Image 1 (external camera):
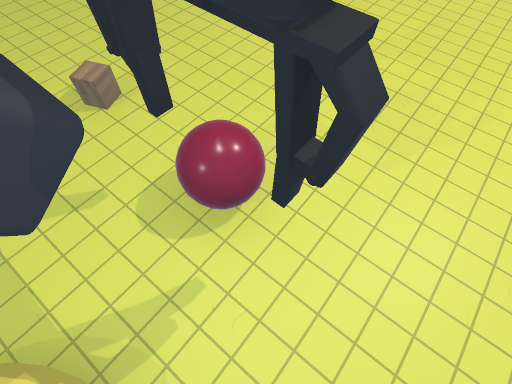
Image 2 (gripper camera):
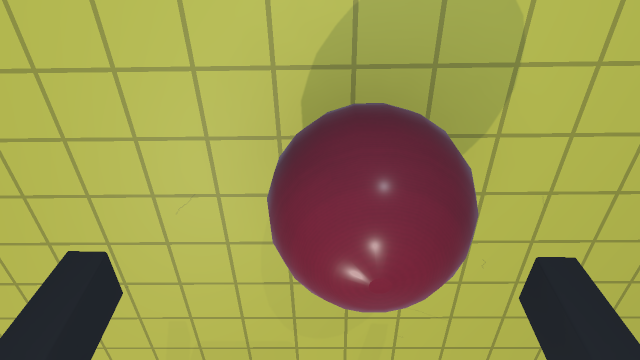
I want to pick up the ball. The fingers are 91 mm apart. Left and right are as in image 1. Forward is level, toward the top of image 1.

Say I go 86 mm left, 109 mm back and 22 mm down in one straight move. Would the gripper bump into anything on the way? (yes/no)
no
